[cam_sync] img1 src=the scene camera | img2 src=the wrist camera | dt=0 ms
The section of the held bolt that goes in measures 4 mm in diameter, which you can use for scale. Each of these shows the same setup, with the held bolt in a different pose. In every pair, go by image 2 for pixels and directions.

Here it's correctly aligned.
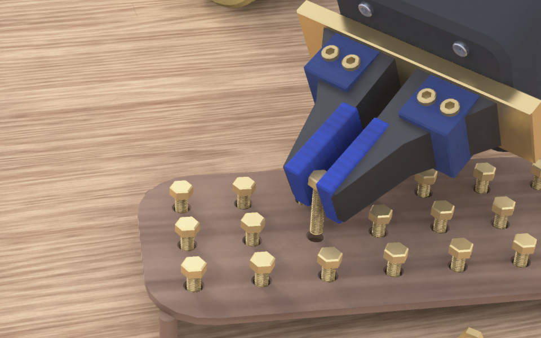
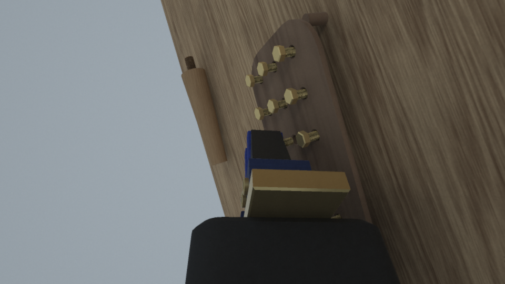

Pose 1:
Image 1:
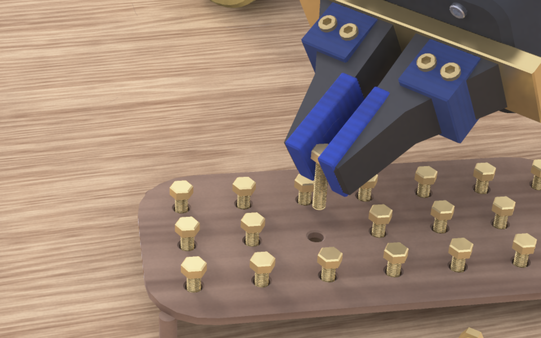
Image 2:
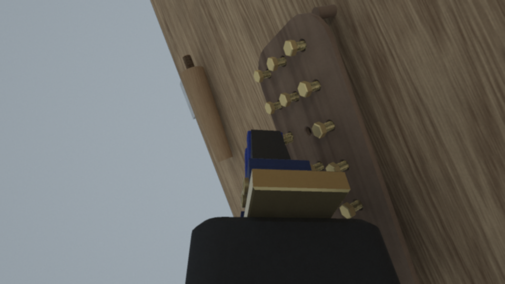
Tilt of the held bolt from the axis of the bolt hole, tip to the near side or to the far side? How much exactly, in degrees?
near side, 0.6 degrees
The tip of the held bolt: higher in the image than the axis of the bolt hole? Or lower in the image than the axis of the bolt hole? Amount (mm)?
lower, 0.2 mm

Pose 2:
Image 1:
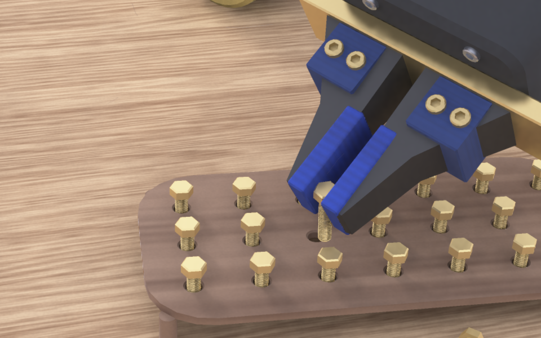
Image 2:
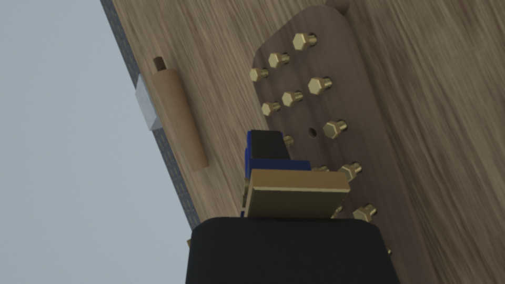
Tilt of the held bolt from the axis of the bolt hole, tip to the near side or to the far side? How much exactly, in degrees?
near side, 9.7 degrees

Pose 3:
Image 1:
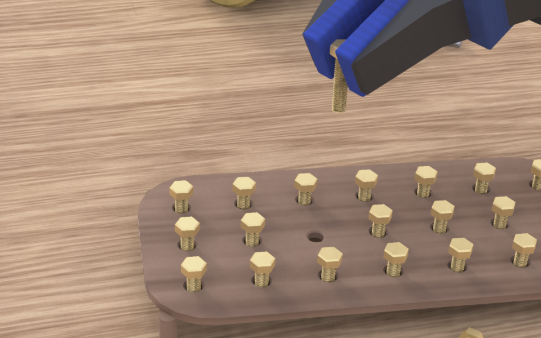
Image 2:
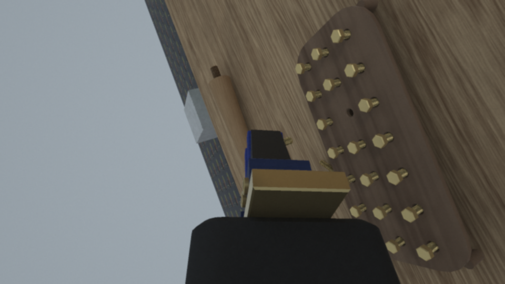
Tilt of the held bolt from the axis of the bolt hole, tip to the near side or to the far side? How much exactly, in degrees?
far side, 1.4 degrees
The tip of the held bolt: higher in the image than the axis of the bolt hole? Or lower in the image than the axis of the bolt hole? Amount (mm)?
lower, 3.6 mm

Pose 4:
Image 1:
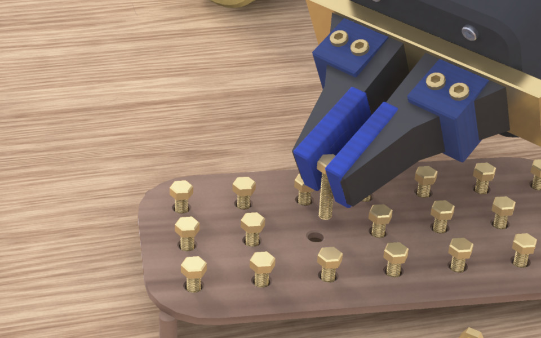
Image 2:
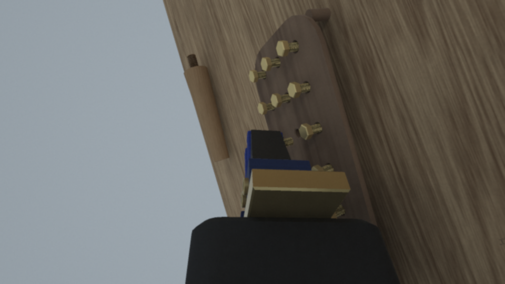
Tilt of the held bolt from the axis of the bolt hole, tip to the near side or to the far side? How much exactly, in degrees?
far side, 0.3 degrees
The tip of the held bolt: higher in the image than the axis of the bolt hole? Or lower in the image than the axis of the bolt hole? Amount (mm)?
lower, 2.9 mm

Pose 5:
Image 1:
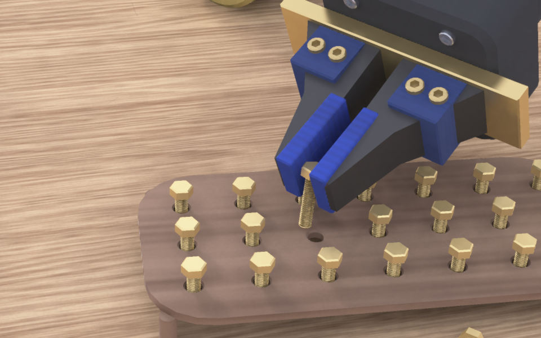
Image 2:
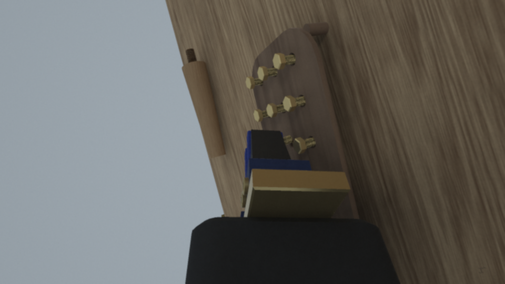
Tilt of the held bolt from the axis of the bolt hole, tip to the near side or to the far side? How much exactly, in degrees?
far side, 4.3 degrees
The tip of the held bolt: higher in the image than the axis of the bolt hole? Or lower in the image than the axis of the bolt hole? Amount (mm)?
higher, 2.6 mm
